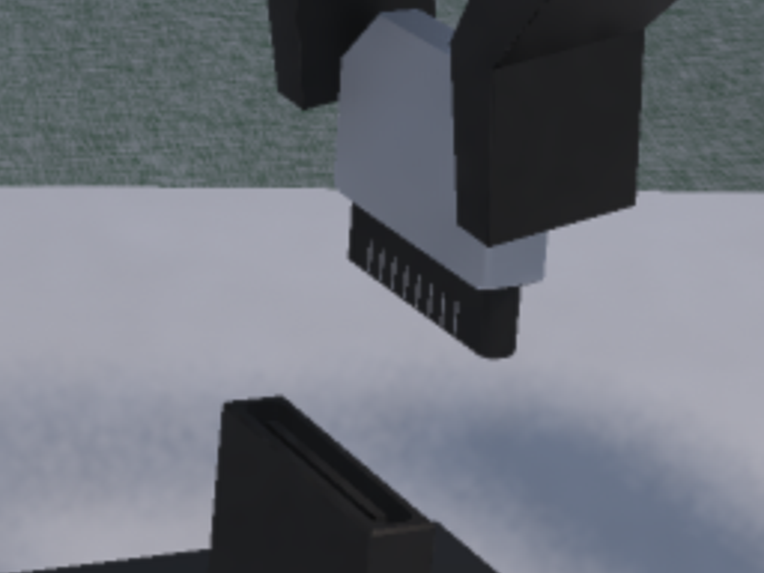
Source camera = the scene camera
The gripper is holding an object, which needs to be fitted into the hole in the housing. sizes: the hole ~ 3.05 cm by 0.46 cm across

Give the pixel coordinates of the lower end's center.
(428, 305)

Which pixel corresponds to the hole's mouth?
(325, 459)

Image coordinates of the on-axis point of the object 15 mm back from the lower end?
(439, 163)

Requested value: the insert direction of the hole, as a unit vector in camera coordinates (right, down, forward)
[-0.04, 0.91, 0.42]

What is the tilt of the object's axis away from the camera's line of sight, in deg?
69

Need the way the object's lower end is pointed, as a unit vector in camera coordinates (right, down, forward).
[0.00, 0.90, 0.43]

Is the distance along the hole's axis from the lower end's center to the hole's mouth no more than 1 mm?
no

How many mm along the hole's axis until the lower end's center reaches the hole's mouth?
12 mm

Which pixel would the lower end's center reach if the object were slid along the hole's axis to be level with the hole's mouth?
(415, 419)

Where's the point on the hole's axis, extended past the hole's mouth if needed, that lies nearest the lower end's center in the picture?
(337, 342)

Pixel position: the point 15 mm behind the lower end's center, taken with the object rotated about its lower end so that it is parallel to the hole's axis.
(444, 162)

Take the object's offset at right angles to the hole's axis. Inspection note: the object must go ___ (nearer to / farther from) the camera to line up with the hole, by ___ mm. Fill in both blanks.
Nearer to, 13 mm

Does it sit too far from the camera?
Yes.

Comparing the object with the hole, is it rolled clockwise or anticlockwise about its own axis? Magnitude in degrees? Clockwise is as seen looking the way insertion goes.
0°

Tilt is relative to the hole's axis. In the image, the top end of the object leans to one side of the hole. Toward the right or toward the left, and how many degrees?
Toward the left, 2°

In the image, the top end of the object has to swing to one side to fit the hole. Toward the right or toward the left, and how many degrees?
Toward the right, 2°
